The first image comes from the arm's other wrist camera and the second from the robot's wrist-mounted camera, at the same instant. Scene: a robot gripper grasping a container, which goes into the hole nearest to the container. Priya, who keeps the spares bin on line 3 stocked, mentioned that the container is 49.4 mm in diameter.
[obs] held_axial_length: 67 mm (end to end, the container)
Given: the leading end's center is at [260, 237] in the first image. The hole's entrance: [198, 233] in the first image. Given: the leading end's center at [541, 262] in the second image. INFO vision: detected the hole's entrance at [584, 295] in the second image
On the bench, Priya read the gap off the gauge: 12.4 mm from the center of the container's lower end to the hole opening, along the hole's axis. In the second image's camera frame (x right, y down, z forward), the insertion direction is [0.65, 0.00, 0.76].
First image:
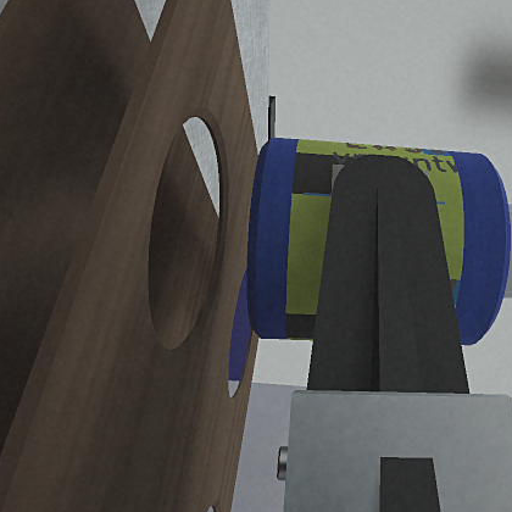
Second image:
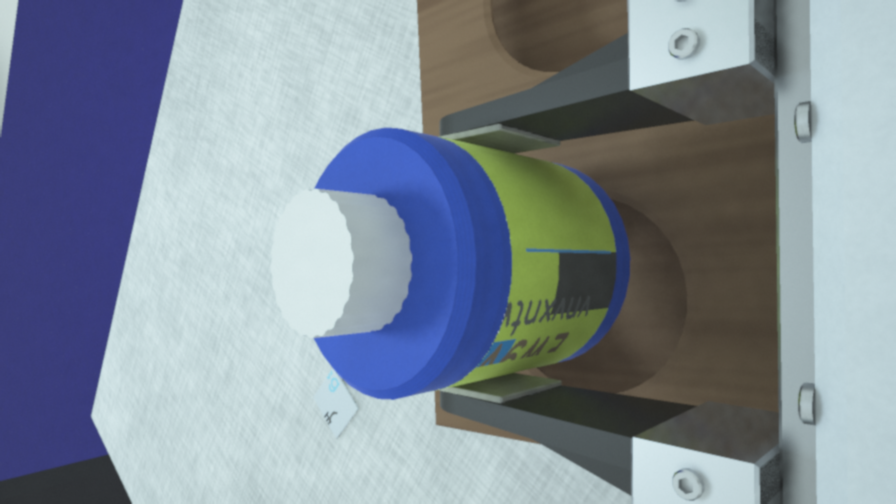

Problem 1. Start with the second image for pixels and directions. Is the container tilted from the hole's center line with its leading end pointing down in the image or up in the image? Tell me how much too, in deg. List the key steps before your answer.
Leading end at [541, 262]
50 mm back along its center line: [388, 263]
If it were straight, that would be at [398, 267]
The difference has a component of 5.6 px up in the image
At about 5.37 px/mm, that's 5.6 / 5.37 = 1.0 mm
Its back end leans asin(1.0 / 50) = 1° that way, so its leading end points down in the image
So: down, 1°
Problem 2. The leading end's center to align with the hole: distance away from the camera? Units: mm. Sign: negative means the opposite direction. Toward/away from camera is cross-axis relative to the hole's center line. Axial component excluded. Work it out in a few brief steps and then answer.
The second image: leading end at [541, 262], hole at [584, 295]
The first image: leading end at [260, 237], hole at [198, 233]
Let g be the gap along the axis, d the offset away from the second image's camera, and s the offset downward in the second image
s ≈ -9.2 mm
In the second image it looks 9.1 mm out along the axis: 0.46 g + 0.89 d + 0.06 s = 9.1
In the first image it looks 14.7 mm out along the axis: 0.96 g + 0.1 d - 0.25 s = 14.7
Solving: g = 12.5 mm, d = 4.4 mm
So: -4.4
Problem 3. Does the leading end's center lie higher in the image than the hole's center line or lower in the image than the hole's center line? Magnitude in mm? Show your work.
Leading end at [541, 262], hole at [584, 295]
Gap along the axis ≈ 12.4 mm
Pushed straight in, it lands at [565, 261]
Its miss has a component of 35.1 px up in the image
Scale that way ≈ 3.79 px/mm
Offset = 35.1 / 3.79 = 9.3 mm
So: higher, 9.3 mm
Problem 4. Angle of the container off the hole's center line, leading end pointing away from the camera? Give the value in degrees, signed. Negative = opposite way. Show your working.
If it were straight, the container would be seen about 31° from end-on
It's seen about 35° from end-on
Its back end leans 35 - 31 = 4° farther from the camera, so its leading end points closer to the camera
So: -4
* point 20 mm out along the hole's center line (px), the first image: [286, 242]
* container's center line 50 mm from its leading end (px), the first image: [455, 248]
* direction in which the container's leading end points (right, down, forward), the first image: [-0.99, -0.06, -0.11]
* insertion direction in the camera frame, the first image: [-0.99, -0.10, -0.07]
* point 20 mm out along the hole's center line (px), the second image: [544, 300]
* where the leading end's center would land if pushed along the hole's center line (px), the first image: [210, 232]
